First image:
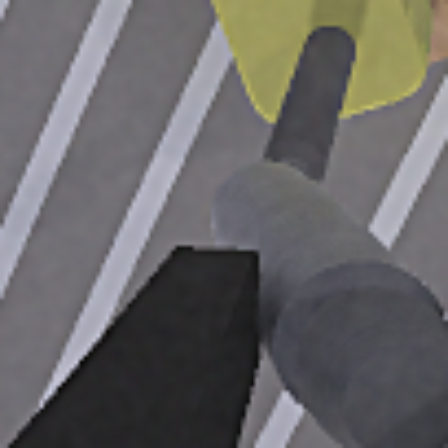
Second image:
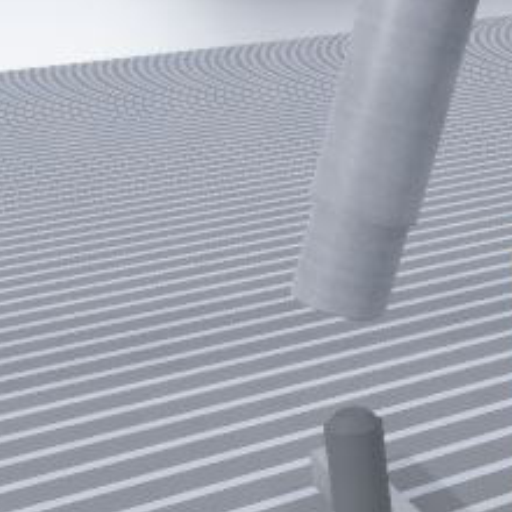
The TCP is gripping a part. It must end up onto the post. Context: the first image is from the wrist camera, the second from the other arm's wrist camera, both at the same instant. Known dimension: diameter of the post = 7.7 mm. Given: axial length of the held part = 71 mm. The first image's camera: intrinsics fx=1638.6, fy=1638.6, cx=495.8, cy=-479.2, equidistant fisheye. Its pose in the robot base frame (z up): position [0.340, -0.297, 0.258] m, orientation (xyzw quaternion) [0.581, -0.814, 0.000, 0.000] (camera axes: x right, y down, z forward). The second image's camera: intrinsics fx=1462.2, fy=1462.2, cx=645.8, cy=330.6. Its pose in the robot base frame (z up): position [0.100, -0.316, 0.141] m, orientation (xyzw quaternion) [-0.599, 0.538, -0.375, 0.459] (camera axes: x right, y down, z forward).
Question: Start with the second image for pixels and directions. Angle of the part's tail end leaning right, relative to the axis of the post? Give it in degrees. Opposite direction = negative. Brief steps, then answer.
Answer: Leading end at (337, 304)
30 mm back along its center line: (397, 81)
If it were straight, that would be at (311, 72)
The difference has a component of 84.5 px right
At about 8.12 px/mm, that's 84.5 / 8.12 = 10.4 mm
Its tail end leans asin(10.4 / 30) = 20° that way, so its leading end points left
Answer: 20
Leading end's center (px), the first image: (266, 215)
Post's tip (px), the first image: (291, 173)
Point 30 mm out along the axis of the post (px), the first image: (256, 283)
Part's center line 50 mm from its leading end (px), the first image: (350, 329)
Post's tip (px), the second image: (351, 411)
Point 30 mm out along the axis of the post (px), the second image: (326, 189)
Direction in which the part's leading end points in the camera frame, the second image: [-0.30, 0.93, 0.22]
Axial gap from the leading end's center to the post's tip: 14.5 mm
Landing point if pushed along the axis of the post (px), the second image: (349, 408)
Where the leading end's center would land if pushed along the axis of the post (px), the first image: (282, 166)
